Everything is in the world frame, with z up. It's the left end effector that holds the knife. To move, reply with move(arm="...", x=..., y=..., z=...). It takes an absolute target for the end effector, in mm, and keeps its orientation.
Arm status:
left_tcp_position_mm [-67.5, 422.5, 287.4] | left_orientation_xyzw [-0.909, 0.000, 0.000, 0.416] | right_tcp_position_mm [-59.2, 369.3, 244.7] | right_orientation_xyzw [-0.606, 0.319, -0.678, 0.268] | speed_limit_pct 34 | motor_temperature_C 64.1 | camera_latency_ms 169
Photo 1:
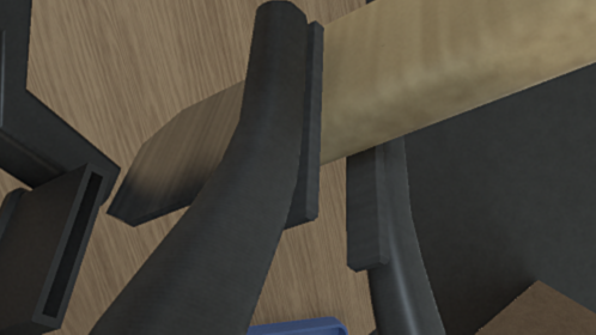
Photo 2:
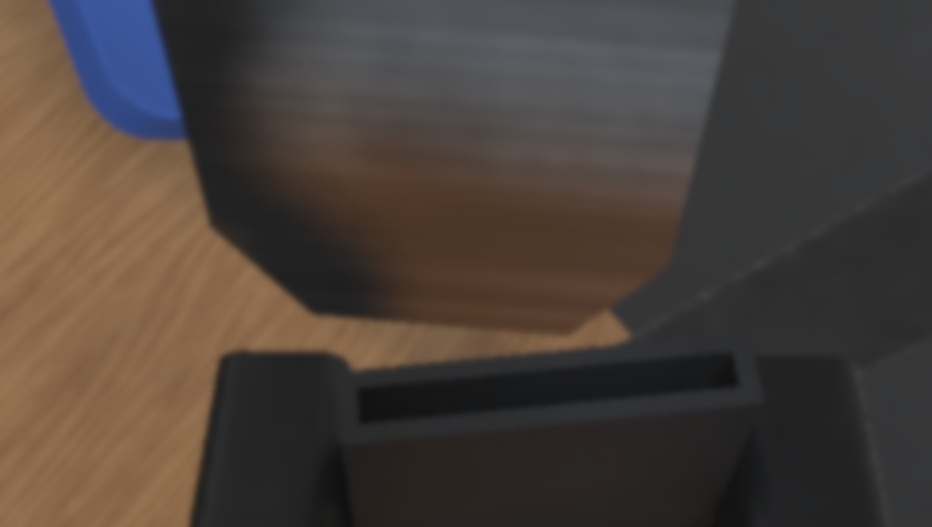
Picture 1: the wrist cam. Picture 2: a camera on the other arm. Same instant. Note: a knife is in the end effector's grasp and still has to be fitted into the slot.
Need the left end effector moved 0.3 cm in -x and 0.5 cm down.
move(arm="left", x=-70.5, y=422.5, z=282.4)
